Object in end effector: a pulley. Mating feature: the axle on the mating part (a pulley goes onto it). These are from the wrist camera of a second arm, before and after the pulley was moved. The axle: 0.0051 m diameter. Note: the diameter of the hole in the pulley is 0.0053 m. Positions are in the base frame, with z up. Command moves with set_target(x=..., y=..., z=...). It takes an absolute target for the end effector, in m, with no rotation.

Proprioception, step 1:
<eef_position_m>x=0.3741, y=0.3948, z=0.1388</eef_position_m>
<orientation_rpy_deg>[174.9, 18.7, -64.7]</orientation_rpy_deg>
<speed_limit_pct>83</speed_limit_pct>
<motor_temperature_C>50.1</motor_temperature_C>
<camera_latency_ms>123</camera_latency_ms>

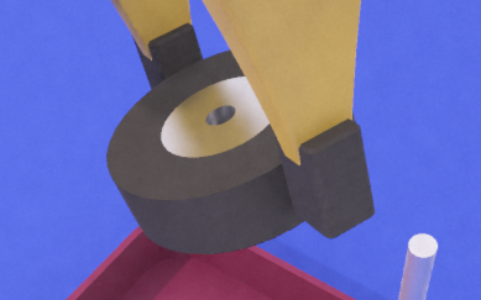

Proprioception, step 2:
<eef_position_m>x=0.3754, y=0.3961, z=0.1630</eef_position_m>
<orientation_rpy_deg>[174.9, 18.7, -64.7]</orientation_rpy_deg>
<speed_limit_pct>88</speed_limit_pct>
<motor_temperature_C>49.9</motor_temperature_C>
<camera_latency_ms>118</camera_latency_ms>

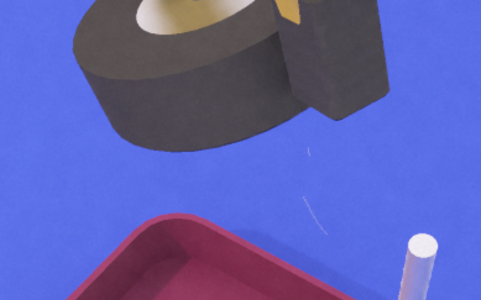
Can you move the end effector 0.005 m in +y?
set_target(x=0.3754, y=0.4011, z=0.1630)
